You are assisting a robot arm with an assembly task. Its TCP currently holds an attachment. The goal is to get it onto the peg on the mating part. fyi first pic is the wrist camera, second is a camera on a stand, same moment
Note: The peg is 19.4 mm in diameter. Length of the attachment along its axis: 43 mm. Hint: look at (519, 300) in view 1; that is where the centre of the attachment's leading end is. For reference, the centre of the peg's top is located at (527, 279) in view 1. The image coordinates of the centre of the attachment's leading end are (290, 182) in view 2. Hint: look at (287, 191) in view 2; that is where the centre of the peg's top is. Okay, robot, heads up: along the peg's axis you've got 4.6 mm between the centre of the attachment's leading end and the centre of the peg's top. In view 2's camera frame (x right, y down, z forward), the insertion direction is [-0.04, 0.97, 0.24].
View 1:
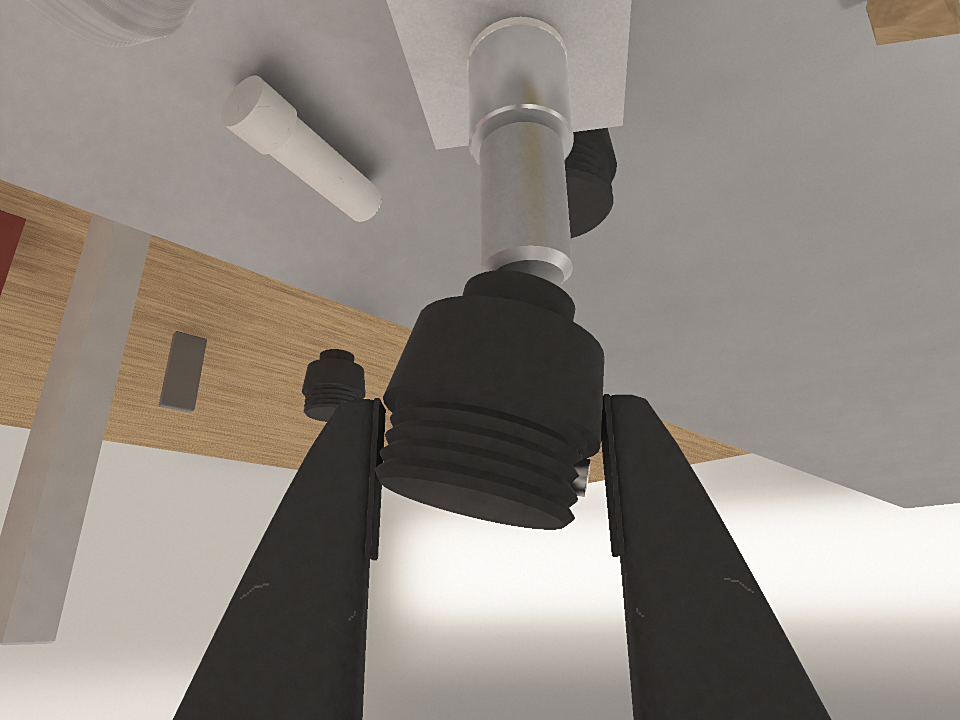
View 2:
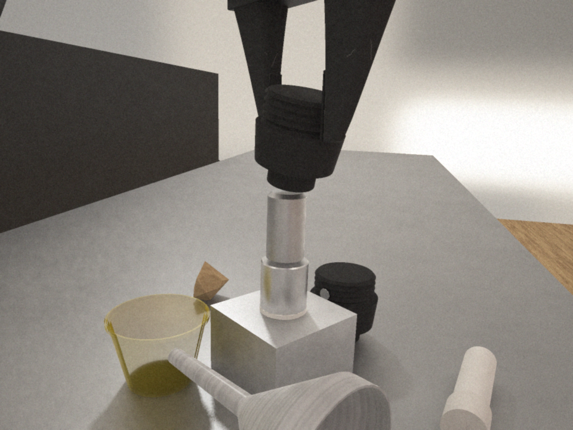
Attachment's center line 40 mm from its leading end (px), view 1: (475, 488)
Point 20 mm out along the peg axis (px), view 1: (531, 367)
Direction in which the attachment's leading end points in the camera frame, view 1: [0.23, -0.90, 0.36]
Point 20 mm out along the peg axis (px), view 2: (288, 150)
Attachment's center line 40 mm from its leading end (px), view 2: (305, 100)
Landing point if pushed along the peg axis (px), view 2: (290, 192)
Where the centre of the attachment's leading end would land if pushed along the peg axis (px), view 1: (518, 281)
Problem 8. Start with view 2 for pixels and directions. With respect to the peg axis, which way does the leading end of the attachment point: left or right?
Left
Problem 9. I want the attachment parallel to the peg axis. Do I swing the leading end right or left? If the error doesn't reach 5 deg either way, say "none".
Right
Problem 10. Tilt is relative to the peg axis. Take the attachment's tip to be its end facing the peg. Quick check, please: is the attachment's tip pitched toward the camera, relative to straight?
No
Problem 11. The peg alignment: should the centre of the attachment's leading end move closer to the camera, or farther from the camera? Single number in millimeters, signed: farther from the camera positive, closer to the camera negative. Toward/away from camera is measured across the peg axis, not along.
+1
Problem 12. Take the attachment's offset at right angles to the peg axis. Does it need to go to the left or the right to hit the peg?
left
